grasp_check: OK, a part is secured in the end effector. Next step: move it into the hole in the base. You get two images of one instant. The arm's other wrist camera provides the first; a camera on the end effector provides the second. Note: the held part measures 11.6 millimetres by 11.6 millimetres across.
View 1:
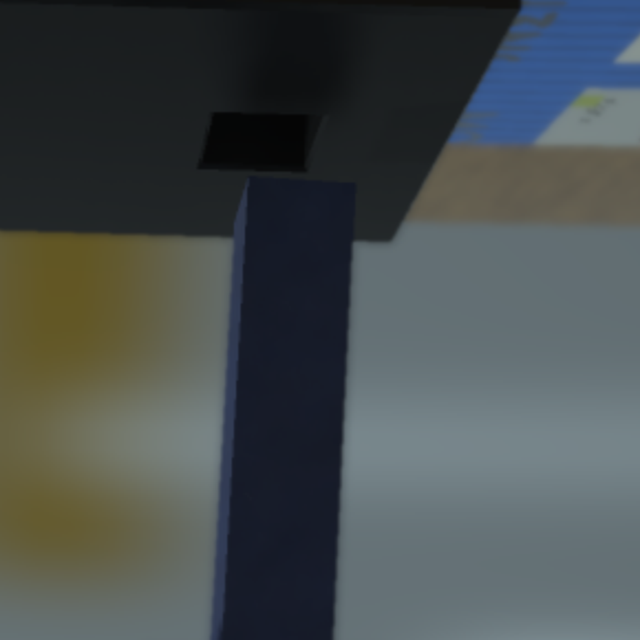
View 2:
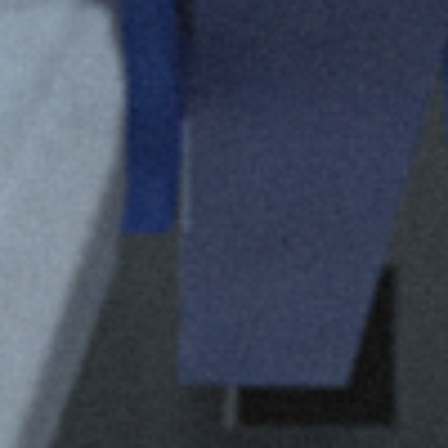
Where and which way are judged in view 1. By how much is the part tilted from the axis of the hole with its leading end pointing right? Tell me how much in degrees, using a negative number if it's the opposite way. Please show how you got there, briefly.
Leading end at (293, 204)
30 mm back along its center line: (279, 465)
If it were straight, that would be at (289, 465)
The difference has a component of 10.8 px left
At about 9.3 px/mm, that's 10.8 / 9.3 = 1.2 mm
Its back end leans asin(1.2 / 30) = 2° that way, so its leading end points right
=> 2
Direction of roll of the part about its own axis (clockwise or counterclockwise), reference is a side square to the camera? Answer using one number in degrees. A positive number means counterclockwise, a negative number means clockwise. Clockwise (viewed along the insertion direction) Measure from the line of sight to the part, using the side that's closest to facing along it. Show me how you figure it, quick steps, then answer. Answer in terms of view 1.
Across its leading end, its midline runs from (240, 200) to (345, 207)
Square to the camera, that would run from (240, 204) to (346, 204)
So it's rolled about 8° clockwise
=> -8
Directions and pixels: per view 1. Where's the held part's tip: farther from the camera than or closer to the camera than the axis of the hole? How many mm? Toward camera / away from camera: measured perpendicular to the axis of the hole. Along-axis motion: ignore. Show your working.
View 1: leading end at (293, 204), hole at (260, 143)
View 2: leading end at (263, 306), hole at (315, 346)
Let g be the gap along the axis, d the offset away from view 1's camera, and s the offset to the right in view 1
s ≈ 3.6 mm
In view 1 it looks 6.5 mm out along the axis: 0.89 g + 0.46 d - 0.01 s = 6.5
In view 2 it looks 2.6 mm out along the axis: 0.26 g + 0.94 d - 0.22 s = 2.6
Solving: g = 6.4 mm, d = 1.8 mm
=> farther, 1.8 mm
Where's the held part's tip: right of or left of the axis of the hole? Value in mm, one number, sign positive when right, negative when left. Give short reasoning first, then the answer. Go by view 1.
Leading end at (293, 204), hole at (260, 143)
Gap along the axis ≈ 6.4 mm
Pushed straight in, it lands at (293, 149)
Its miss has a component of 33.2 px right
Scale that way ≈ 9.1 px/mm
Offset = 33.2 / 9.1 = 3.6 mm
=> 3.6
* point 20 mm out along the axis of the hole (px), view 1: (258, 316)
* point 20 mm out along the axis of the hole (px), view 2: (322, 267)
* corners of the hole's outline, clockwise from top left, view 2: (235, 269), (395, 270), (397, 424), (233, 423)
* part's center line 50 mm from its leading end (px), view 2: (302, 40)
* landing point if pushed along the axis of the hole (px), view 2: (263, 330)
